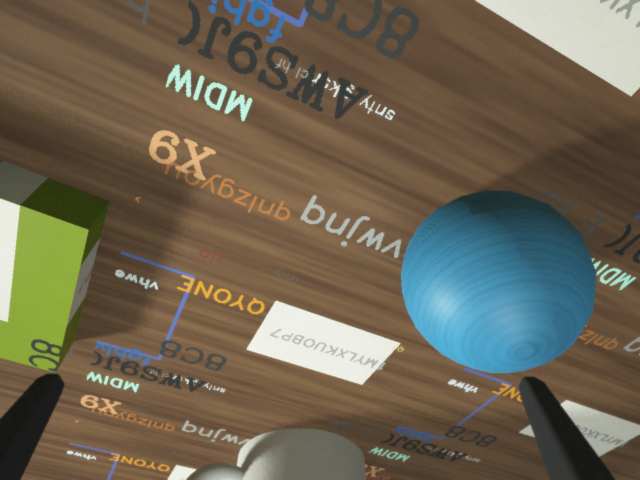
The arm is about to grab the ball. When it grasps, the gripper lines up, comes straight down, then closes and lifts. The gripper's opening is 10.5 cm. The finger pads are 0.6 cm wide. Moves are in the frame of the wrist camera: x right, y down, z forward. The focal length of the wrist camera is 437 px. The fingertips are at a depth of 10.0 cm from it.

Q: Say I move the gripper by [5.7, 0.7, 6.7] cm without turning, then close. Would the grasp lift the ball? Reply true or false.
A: false
